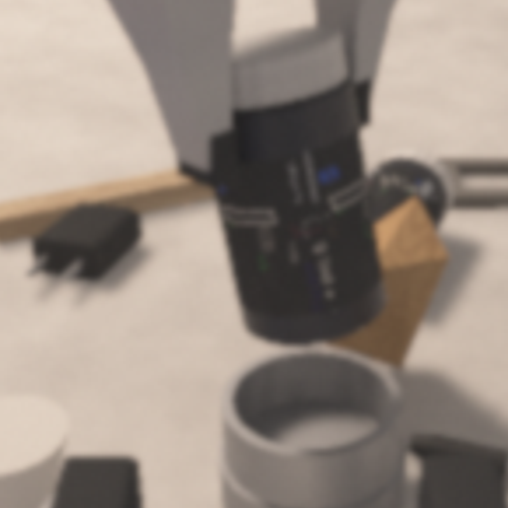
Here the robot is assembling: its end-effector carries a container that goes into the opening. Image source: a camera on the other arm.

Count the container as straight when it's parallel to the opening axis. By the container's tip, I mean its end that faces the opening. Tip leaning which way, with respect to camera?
Toward the camera.
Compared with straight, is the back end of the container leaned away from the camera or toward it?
Away from the camera
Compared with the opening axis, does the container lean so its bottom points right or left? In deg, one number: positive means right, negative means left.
+9
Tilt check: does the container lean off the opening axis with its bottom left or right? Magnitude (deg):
9 degrees right
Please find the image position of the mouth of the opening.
(311, 397)
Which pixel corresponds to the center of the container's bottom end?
(315, 314)
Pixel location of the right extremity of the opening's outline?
(391, 396)
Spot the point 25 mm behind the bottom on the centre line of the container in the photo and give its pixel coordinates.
(301, 239)
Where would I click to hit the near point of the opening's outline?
(311, 448)
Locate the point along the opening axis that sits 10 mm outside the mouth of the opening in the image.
(311, 371)
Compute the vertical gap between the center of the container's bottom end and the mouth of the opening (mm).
31.9
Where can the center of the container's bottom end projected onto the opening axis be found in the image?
(310, 312)
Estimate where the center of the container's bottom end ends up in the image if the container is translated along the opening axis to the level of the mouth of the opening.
(316, 399)
